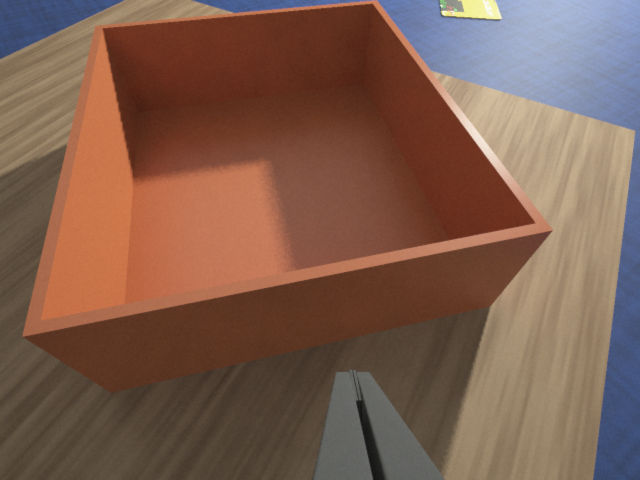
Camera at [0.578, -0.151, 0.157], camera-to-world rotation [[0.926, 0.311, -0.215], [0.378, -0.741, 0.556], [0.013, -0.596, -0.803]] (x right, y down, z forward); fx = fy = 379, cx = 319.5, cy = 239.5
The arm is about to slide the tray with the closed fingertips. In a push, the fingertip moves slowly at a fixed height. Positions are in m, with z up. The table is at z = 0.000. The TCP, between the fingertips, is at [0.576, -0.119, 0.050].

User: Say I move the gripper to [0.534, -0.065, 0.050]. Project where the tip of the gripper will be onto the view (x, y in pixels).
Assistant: [296, 204]

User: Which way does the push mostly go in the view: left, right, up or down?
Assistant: up

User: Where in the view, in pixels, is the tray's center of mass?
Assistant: [275, 166]

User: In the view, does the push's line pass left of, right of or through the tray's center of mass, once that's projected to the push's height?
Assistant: Through it

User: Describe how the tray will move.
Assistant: It slides along with almost no turn.

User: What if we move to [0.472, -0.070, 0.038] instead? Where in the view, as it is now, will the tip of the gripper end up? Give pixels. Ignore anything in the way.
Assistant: [161, 188]

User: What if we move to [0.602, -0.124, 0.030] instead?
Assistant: [424, 455]

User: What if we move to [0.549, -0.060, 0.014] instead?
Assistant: [333, 259]

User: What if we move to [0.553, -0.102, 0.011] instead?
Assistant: [304, 348]

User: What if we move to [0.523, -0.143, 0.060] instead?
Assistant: [125, 379]

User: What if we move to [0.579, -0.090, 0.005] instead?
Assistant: [374, 350]

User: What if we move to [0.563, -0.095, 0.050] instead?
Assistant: [340, 294]
